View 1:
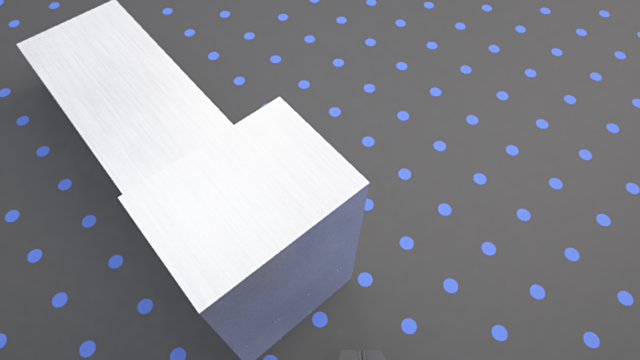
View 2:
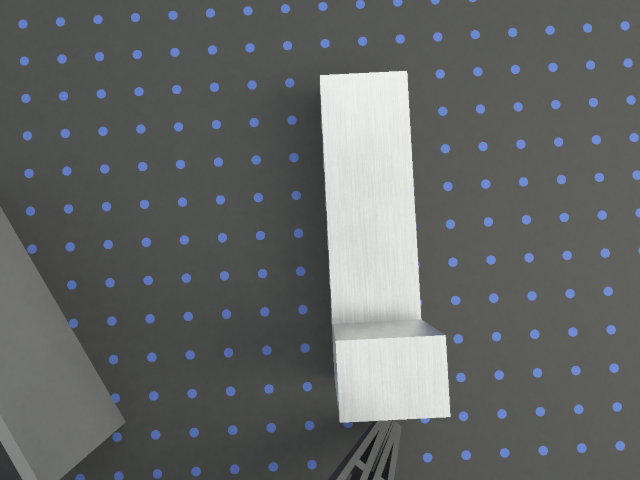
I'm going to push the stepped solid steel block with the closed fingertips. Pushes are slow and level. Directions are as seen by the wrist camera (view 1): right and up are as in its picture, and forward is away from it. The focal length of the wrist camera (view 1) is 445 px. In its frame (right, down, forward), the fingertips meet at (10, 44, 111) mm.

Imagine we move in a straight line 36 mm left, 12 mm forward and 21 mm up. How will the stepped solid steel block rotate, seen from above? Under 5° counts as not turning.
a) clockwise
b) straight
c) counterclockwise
a
